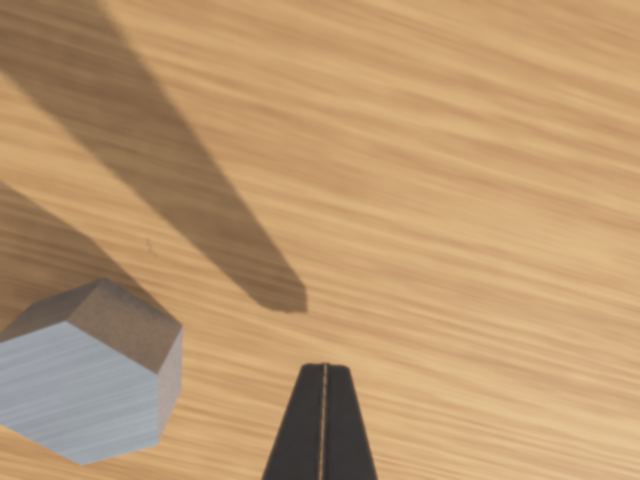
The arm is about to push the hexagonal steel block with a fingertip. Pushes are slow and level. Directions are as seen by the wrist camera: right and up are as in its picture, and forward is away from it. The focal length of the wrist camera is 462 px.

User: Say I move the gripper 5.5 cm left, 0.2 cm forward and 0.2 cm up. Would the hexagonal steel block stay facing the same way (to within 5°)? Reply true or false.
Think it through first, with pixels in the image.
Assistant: The push goes from (325, 371) to (82, 360).
In the image, it goes mostly left.
The center of mass is at (93, 372).
The push's line passes above the center of mass.
Pushing left, above the center of mass, turns it counterclockwise.
Answer: false

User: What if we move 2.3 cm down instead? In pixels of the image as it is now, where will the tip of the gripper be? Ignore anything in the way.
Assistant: (325, 472)

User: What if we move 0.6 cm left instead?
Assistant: (297, 371)

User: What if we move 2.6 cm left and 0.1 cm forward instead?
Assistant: (210, 370)

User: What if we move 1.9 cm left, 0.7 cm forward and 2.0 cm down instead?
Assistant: (243, 449)
